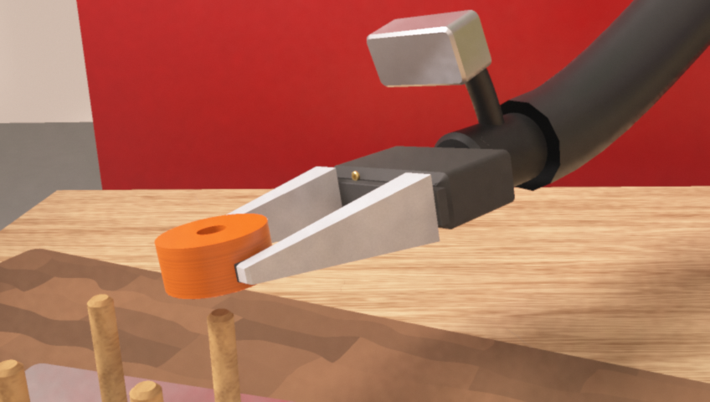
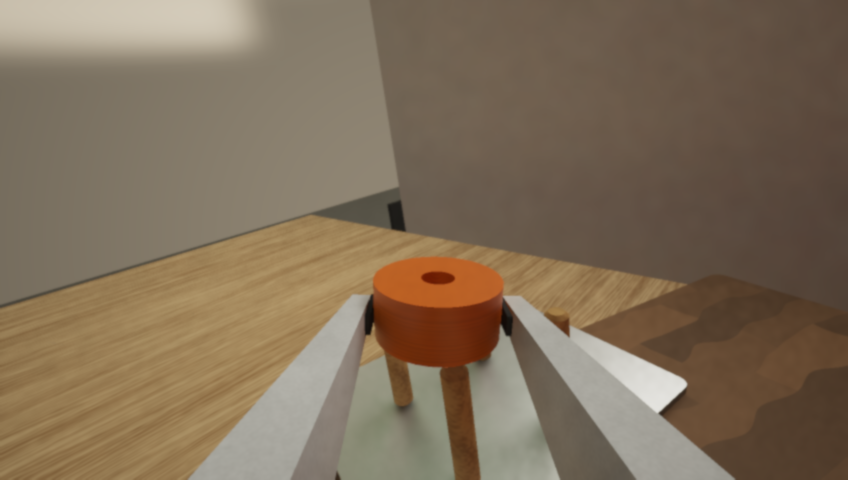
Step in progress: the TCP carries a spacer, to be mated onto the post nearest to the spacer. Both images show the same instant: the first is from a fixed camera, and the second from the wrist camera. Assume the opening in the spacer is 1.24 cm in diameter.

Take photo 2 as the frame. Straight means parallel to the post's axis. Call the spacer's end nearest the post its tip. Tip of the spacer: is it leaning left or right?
Left.

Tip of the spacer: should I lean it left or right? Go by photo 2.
Right.

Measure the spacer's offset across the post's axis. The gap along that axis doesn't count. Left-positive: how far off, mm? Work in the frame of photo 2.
4.4 mm

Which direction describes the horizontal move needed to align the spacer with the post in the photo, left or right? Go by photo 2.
Right

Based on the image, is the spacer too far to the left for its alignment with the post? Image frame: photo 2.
Yes

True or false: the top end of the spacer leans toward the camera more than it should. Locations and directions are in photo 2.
False

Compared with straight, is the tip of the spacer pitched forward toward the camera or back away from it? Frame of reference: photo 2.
The tip is pitched forward toward the camera.

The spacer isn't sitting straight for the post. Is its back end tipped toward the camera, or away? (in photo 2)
Away
